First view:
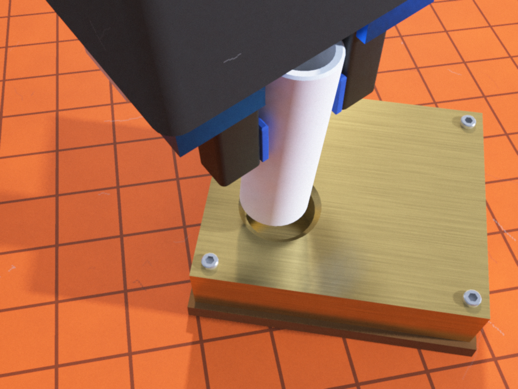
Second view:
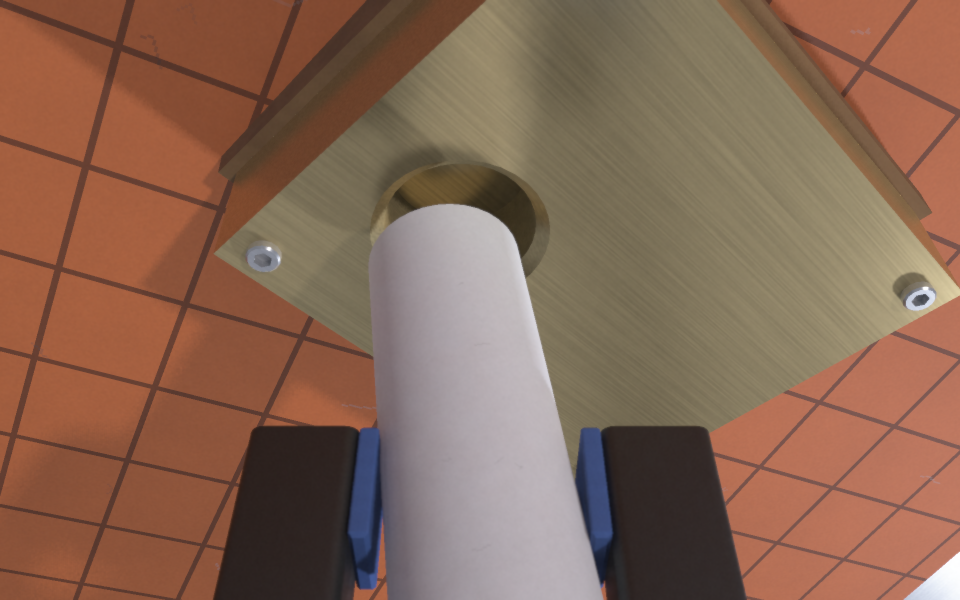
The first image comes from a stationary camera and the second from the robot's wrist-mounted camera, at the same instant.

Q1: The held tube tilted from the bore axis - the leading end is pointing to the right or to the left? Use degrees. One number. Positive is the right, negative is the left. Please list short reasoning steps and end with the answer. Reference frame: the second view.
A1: Leading end at (444,265)
50 mm back along its center line: (488,563)
If it were straight, that would be at (442,567)
The difference has a component of 46.1 px to the right
At about 9.28 px/mm, that's 46.1 / 9.28 = 5.0 mm
Its rear end leans asin(5.0 / 50) = 6° that way, so its leading end points to the left
Answer: -6
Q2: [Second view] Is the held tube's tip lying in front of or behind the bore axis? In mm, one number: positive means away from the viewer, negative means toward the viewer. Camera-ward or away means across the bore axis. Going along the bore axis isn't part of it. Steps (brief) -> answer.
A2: The second view: leading end at (444,265), bore at (460,235)
The first view: leading end at (274,196), bore at (279,205)
Let g be the gap along the axis, d the offset away from the second view's camera, and s the offset to the right in the second view
s ≈ -2.4 mm
In the second view it looks 4.4 mm out along the axis: 0.63 g + 0.78 d + 0.01 s = 4.4
In the first view it looks 2.6 mm out along the axis: 0.51 g - 0.66 d + 0.56 s = 2.6
Solving: g = 7.4 mm, d = -0.3 mm
Answer: -0.3
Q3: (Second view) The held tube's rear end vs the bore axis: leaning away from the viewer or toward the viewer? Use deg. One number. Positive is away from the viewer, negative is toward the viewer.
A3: 0
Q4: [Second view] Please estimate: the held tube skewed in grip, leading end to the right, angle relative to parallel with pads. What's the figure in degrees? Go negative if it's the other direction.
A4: -7
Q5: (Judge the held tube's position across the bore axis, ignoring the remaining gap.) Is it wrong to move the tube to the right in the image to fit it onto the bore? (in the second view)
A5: No
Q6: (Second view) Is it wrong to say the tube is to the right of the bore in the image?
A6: Yes
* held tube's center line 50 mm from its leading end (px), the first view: (293,85)
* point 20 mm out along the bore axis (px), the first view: (281,171)
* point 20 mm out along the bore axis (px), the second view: (461,326)
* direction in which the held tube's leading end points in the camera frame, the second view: [-0.12, -0.67, 0.73]
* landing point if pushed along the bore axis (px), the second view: (444,233)
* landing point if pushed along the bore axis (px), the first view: (273,208)
